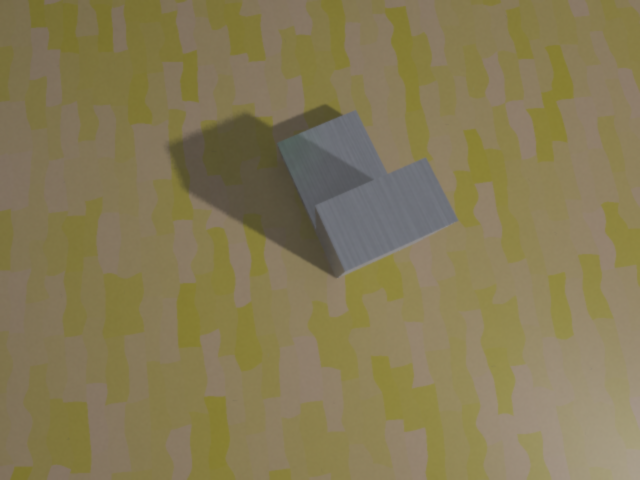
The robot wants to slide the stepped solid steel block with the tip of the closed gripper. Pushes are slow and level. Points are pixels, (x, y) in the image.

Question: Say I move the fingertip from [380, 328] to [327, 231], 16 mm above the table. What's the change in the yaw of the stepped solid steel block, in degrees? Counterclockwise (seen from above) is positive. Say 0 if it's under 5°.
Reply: -23
